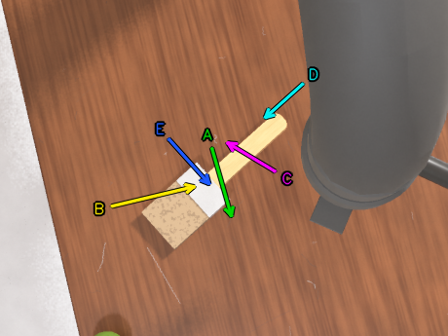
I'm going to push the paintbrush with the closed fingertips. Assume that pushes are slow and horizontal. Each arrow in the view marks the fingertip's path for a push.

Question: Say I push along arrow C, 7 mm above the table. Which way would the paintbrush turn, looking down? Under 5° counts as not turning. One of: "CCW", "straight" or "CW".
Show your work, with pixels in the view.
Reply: The push goes from (274, 171) to (227, 143).
In the view, it goes mostly left.
The center of mass is at (209, 185).
The push's line passes above the center of mass.
Pushing left, above the center of mass, turns it counterclockwise.
Answer: CCW
